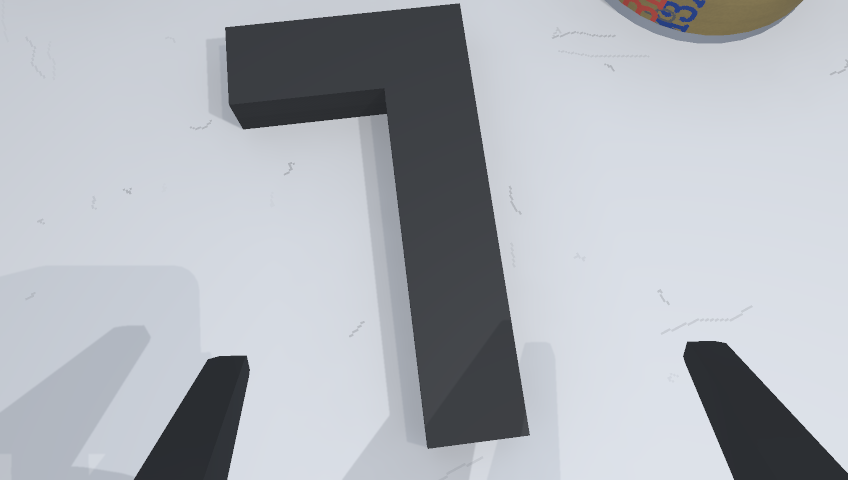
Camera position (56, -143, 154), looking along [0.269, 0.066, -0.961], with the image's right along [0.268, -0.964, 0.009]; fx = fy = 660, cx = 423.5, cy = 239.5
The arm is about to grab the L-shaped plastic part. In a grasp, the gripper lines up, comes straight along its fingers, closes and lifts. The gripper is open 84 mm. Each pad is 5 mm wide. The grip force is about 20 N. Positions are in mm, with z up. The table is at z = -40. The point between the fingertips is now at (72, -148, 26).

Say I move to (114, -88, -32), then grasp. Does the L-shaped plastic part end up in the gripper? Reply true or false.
false
